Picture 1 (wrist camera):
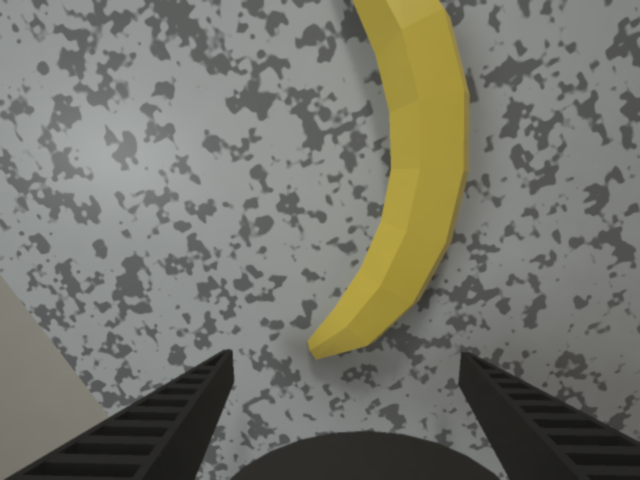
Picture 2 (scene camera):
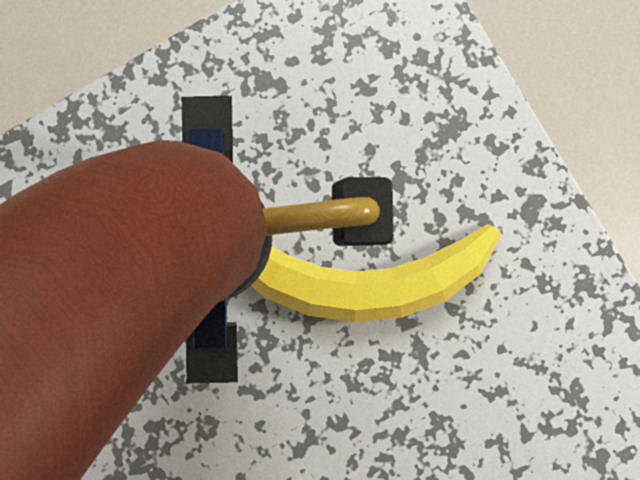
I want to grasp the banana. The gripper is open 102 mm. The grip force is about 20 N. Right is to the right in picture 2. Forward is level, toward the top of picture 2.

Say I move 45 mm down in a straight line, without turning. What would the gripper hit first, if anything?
The table
